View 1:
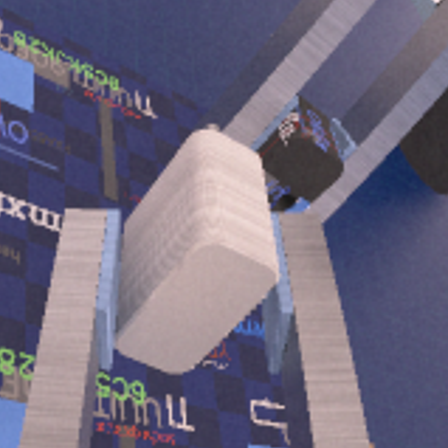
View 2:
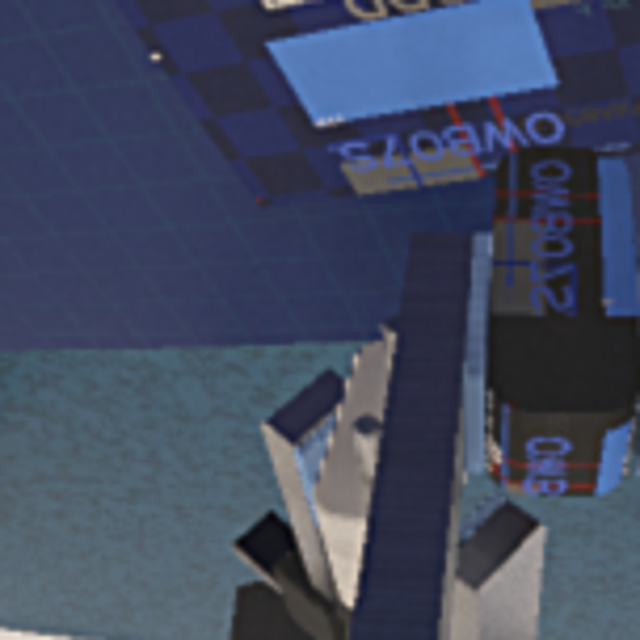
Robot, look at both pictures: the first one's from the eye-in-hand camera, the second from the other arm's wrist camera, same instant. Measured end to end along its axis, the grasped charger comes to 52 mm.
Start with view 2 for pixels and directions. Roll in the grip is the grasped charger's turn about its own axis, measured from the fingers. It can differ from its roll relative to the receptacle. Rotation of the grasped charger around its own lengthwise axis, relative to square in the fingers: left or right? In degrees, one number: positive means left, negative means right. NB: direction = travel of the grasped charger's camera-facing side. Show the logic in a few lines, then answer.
Across its leading end, its midline runs from [367, 371] to [394, 375]
Square in the fingers, that would run from [371, 366] to [391, 380]
So it's rolled about 30° right
So: -30
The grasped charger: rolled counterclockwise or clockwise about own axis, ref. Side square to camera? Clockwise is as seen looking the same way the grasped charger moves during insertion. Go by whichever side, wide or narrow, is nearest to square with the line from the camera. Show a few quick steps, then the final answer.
Across its leading end, its midline runs from [367, 371] to [394, 375]
Square to the camera, that would run from [367, 375] to [395, 371]
So it's rolled about 20° counterclockwise
So: Counterclockwise
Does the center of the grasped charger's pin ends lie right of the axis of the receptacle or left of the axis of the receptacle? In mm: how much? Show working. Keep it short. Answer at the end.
Leading end at [381, 373], receptacle at [580, 336]
Gap along the axis ≈ 3.4 mm
Pushed straight in, it lands at [379, 360]
Its miss has a component of 201.3 px left
Scale that way ≈ 6.77 px/mm
Offset = 201.3 / 6.77 = 29.7 mm
So: 29.7 mm left
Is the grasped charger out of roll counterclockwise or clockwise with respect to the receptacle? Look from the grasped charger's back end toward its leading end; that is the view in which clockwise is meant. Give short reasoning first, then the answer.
Across its leading end, its midline runs from [367, 371] to [394, 375]
Matched to the receptacle, that would run from [367, 372] to [395, 373]
So it's rolled about 8° counterclockwise
So: Counterclockwise
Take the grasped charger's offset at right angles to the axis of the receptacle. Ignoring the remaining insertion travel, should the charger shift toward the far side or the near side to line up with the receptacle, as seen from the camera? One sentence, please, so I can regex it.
It should shift toward the far side.
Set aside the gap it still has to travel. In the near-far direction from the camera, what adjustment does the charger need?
Move it farther from the camera.
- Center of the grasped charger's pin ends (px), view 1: [189, 159]
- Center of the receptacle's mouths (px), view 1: [261, 224]
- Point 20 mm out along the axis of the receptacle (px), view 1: [268, 275]
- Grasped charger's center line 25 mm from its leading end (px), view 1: [191, 224]
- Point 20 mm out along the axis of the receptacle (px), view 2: [572, 410]
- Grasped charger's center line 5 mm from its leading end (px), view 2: [383, 392]
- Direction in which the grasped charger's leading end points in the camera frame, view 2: [-0.07, -0.75, -0.66]
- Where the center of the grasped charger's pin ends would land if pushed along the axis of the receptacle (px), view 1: [189, 151]
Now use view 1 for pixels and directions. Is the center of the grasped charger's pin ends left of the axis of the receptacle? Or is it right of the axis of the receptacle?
Left
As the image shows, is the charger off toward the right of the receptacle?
No
